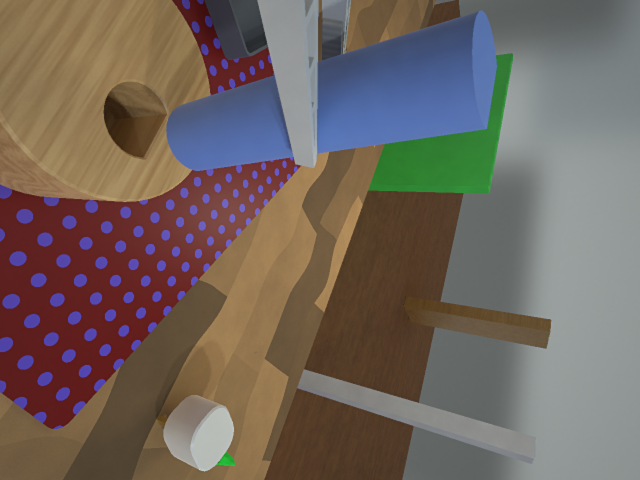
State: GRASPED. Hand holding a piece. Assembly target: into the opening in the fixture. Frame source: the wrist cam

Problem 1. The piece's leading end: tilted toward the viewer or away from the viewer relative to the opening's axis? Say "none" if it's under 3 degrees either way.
away
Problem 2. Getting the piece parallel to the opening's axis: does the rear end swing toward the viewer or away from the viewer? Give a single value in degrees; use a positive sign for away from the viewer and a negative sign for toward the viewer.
5
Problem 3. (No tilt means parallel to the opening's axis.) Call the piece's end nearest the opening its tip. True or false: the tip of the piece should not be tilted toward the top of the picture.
False
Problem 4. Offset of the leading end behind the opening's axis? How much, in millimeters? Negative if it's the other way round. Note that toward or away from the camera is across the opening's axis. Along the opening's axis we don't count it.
7.7
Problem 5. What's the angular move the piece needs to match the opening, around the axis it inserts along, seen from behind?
3 degrees counterclockwise
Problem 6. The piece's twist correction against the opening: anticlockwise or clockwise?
The twist correction is anticlockwise.
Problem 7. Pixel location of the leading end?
(195, 137)
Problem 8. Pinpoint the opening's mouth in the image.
(140, 120)
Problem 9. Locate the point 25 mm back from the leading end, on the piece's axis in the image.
(230, 130)
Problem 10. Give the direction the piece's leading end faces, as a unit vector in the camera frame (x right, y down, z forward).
[-0.82, -0.01, 0.58]
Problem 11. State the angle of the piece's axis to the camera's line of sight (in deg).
39 degrees
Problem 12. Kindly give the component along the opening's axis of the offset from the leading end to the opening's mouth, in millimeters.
28.5 mm
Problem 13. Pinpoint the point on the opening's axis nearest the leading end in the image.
(179, 116)
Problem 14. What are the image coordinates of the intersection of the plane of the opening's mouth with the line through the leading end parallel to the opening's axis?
(157, 140)
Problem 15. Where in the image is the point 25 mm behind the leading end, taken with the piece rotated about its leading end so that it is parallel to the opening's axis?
(234, 135)
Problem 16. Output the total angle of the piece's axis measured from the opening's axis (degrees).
8 degrees
